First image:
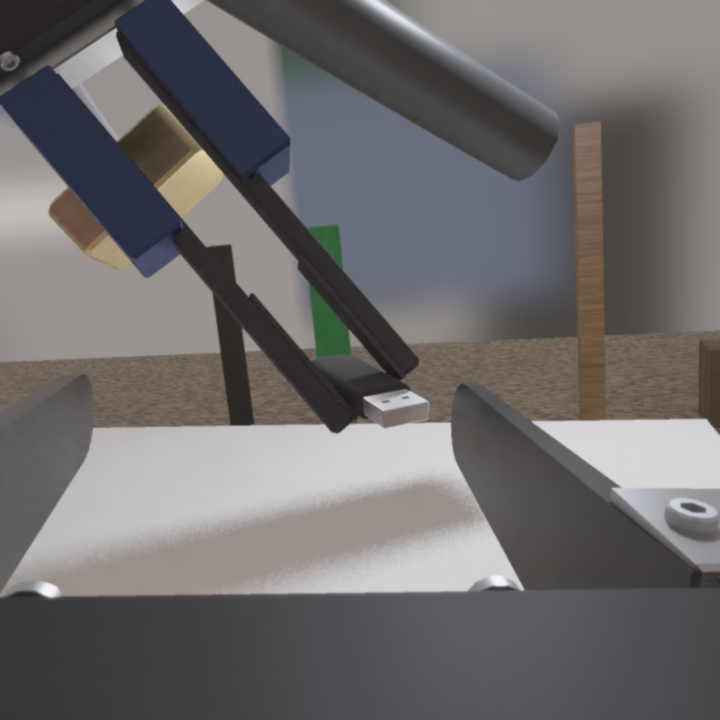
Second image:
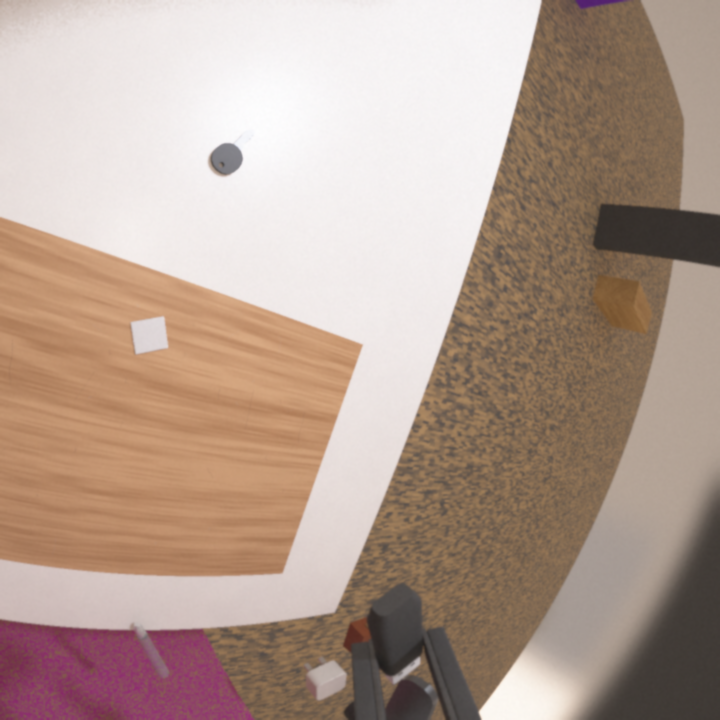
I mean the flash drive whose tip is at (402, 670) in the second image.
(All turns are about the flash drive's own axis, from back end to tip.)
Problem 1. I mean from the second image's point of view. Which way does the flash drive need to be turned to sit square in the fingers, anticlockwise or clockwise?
clockwise

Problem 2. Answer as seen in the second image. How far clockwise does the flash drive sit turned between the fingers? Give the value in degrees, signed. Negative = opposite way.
-31
